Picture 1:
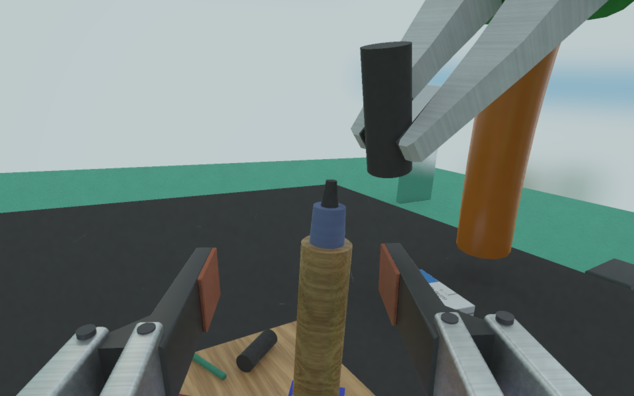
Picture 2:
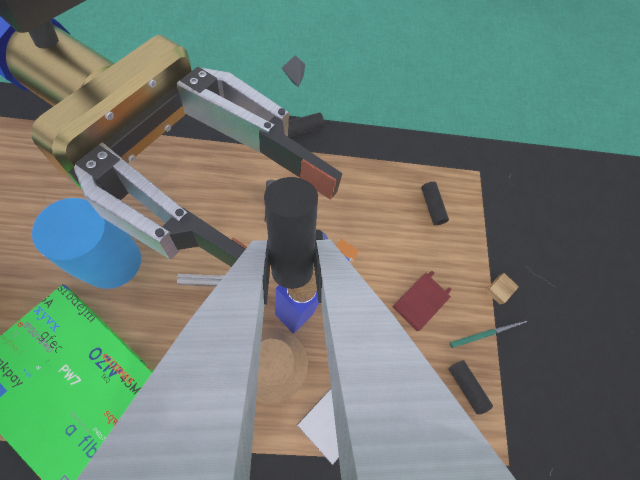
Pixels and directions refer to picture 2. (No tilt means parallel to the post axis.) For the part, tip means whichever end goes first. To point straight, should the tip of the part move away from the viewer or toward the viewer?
away
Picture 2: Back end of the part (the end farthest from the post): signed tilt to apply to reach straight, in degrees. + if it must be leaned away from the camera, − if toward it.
-14.1°
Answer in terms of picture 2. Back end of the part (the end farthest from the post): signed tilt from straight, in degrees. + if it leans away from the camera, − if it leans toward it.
14.1°
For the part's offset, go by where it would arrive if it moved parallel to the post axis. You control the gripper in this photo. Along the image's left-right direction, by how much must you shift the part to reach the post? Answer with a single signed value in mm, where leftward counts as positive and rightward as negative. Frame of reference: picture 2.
-8 mm
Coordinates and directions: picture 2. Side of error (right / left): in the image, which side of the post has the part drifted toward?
Left
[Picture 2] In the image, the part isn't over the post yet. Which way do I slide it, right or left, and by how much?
Right, 8 mm
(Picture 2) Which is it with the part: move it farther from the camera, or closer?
Move it farther from the camera, 23 mm.
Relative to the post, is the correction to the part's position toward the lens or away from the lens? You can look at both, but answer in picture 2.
Away from the lens
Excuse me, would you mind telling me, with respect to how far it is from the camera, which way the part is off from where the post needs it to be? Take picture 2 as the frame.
Too near the camera
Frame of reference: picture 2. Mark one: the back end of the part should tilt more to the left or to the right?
right
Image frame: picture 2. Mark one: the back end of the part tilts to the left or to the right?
left
